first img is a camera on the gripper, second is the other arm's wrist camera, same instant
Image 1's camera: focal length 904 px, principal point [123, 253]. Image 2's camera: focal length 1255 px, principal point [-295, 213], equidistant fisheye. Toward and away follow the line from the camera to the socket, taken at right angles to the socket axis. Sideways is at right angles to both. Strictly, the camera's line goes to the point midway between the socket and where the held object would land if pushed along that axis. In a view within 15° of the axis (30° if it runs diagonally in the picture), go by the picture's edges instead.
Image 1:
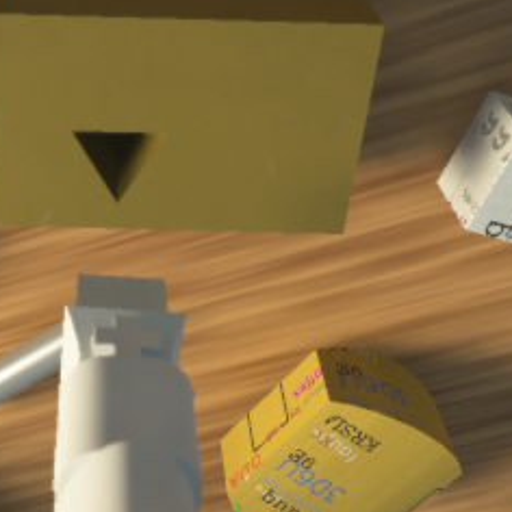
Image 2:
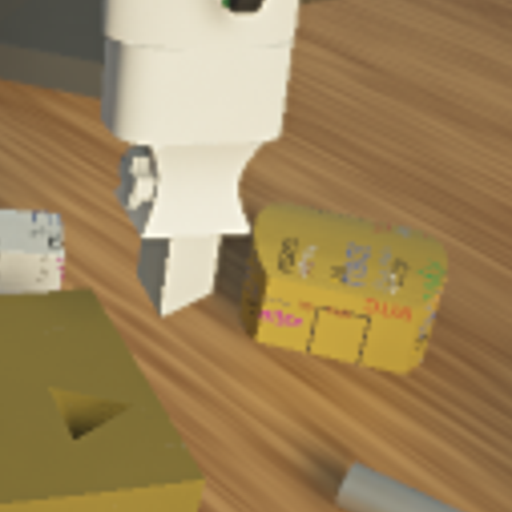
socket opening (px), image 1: [118, 156]
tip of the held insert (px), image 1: [119, 295]
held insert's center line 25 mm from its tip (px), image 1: [120, 383]
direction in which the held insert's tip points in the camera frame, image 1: [-0.01, -0.56, 0.83]
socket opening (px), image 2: [85, 410]
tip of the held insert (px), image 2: [169, 296]
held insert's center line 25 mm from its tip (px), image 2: [183, 187]
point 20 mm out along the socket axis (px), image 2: [96, 332]
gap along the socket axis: 27.0 mm
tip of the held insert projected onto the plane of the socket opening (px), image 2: [151, 401]
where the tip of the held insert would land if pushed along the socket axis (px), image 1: [119, 220]
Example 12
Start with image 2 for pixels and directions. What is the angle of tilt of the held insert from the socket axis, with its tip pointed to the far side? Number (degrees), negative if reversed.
0
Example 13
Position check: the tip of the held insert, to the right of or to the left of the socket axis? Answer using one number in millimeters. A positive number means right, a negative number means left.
+14.0
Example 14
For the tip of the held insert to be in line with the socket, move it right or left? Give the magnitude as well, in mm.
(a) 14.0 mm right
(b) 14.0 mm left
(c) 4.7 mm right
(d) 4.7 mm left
b
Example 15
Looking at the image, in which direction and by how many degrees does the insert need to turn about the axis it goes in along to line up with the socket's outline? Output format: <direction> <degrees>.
counterclockwise 3
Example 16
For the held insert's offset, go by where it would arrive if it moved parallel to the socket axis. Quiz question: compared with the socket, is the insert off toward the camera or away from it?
Away from it
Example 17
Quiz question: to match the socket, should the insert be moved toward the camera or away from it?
Toward it
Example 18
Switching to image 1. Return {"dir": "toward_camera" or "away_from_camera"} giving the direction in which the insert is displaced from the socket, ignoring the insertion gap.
{"dir": "away_from_camera"}
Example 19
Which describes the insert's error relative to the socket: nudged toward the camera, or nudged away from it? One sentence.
It's nudged away from the camera.
